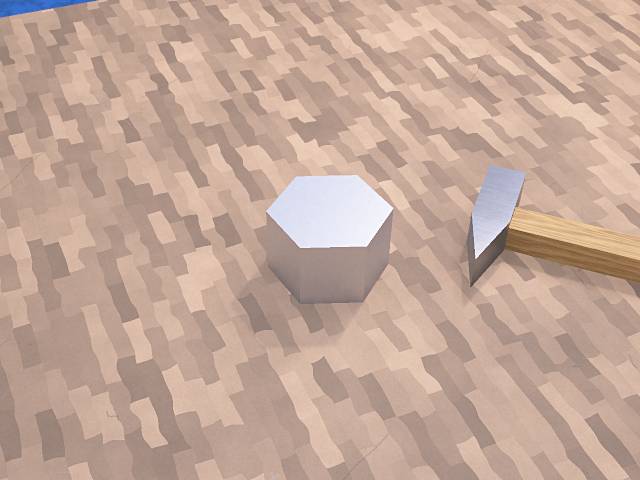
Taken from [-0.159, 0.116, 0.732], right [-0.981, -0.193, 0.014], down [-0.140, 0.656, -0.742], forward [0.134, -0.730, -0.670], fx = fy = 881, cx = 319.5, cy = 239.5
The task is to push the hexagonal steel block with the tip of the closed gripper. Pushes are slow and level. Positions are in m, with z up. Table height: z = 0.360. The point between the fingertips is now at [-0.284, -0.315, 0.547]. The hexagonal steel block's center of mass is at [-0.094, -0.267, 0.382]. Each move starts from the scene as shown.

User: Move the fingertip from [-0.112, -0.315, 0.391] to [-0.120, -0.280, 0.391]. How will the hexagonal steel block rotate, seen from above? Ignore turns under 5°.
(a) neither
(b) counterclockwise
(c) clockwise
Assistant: c

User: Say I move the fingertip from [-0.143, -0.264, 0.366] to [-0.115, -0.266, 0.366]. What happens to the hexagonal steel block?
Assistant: It slides along with almost no turn.

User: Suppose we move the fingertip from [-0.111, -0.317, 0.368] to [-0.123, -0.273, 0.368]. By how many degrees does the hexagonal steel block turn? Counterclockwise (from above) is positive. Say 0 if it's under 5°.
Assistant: -20

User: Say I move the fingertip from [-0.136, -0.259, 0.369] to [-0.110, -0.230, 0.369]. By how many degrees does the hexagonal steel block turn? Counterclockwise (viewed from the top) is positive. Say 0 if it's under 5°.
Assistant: -17

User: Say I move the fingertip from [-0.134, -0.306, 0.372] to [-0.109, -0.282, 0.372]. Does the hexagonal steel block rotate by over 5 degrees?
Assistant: No.

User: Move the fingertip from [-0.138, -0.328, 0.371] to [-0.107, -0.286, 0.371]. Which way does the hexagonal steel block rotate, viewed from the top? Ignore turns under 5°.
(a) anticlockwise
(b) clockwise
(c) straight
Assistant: c
